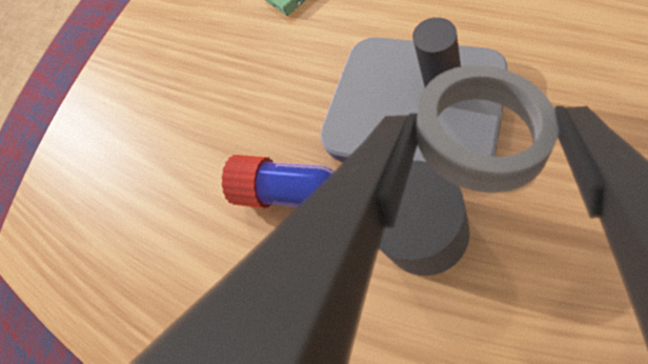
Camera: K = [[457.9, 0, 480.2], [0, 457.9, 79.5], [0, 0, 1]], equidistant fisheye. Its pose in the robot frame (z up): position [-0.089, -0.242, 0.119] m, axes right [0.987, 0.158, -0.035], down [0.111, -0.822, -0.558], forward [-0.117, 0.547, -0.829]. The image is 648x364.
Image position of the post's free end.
(434,34)
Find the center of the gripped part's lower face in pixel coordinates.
(483,136)
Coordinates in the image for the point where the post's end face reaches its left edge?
(412,37)
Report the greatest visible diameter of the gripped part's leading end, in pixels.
135 px
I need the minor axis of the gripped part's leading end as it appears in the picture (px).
102 px
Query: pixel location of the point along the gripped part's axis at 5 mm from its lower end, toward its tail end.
(487,121)
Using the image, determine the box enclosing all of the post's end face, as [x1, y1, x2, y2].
[412, 17, 457, 52]
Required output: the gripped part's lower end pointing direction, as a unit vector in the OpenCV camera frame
[-0.18, 0.72, 0.67]
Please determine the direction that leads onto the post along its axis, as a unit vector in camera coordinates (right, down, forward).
[0.04, 0.56, 0.83]
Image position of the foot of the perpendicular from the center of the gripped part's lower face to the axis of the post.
(428,2)
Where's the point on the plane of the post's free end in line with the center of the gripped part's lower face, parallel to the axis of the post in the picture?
(485,161)
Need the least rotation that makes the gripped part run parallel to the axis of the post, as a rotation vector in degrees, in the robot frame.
[15, -10, 0]
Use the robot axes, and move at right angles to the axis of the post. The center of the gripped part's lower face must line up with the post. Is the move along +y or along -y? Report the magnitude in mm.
+y, 39 mm
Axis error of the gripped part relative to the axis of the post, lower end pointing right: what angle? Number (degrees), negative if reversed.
-14
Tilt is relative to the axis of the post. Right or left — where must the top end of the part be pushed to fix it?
It must be pushed to the left.
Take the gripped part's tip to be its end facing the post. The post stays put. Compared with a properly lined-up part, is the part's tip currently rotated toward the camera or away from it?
The tip is rotated 11° toward the camera.
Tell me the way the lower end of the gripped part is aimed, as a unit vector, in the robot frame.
[-0.17, -0.25, -0.95]
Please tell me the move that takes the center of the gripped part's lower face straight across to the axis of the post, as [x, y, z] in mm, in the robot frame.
[-21.4, 38.6, 0.0]
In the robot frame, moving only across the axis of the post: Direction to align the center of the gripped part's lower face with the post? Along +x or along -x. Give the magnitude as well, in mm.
-x, 21 mm
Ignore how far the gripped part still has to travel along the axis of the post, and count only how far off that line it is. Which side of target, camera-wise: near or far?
Near.
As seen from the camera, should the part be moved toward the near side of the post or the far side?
far
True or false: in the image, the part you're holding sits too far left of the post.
False
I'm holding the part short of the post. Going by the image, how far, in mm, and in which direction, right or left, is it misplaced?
9 mm, right
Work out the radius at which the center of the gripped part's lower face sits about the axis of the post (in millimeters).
44 mm
